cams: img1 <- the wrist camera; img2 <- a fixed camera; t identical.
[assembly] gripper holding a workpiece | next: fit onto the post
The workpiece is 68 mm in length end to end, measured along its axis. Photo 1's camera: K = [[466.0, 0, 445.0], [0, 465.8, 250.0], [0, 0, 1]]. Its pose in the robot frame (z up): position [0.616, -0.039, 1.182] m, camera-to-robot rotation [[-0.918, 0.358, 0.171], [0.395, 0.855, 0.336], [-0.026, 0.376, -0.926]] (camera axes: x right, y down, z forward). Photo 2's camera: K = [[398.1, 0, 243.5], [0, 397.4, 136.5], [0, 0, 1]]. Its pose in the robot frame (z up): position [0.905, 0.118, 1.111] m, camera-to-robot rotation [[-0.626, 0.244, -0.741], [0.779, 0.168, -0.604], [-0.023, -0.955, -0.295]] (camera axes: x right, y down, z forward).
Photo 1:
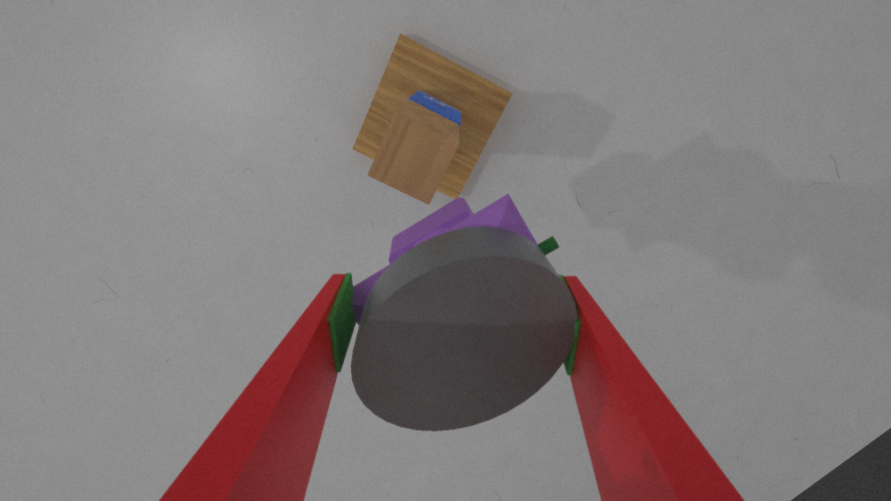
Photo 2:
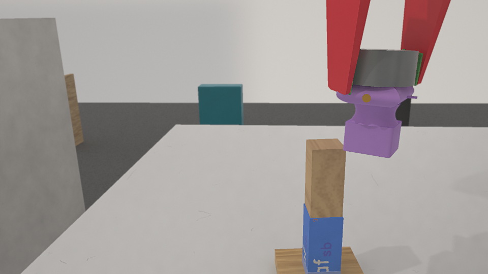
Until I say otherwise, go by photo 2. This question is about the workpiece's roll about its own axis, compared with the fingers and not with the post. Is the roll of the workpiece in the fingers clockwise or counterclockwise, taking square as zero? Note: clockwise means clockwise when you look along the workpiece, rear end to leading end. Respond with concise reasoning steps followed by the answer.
Across its leading end, its midline runs from (348,145) to (394,153)
Square in the fingers, that would run from (355,143) to (388,155)
So it's rolled about 32° counterclockwise
Final answer: counterclockwise
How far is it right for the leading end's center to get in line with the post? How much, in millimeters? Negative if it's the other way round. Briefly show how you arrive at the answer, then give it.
Leading end at (370,149), post at (325,143)
Gap along the axis ≈ 3.2 mm
Pushed straight on, it lands at (370,153)
Its miss has a component of 45.6 px right
Scale that way ≈ 1.42 px/mm
Offset = 45.6 / 1.42 = 32.1 mm
Final answer: -32.1
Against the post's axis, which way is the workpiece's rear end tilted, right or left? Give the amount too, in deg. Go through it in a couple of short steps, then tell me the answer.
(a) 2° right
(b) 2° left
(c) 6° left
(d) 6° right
Leading end at (370,149)
50 mm back along its center line: (379,77)
If it were straight, that would be at (376,77)
The difference has a component of 3.0 px right
At about 1.58 px/mm, that's 3.0 / 1.58 = 1.9 mm
Its rear end leans asin(1.9 / 50) = 2° that way, so its leading end points left
Final answer: a
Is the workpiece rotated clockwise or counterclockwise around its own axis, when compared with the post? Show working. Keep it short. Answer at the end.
Across its leading end, its midline runs from (348,145) to (394,153)
Matched to the post, that would run from (348,148) to (393,149)
So it's rolled about 32° clockwise
Final answer: clockwise
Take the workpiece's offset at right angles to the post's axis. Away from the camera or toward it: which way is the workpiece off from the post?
toward
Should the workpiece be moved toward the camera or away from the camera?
away from the camera
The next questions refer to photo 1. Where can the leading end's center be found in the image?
(447,250)
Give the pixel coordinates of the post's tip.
(412,160)
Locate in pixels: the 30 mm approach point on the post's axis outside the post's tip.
(403,179)
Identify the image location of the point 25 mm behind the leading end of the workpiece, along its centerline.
(451,277)
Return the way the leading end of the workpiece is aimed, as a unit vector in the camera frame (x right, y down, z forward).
[-0.05, -0.35, 0.94]
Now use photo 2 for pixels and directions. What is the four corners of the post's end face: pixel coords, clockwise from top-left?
(306,139), (337,138), (346,148), (312,149)
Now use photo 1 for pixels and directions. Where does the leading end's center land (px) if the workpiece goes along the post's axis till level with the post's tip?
(447,247)
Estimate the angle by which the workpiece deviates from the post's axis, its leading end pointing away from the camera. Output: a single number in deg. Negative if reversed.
2
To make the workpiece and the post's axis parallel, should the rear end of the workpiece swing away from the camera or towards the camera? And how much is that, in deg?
away, 2°
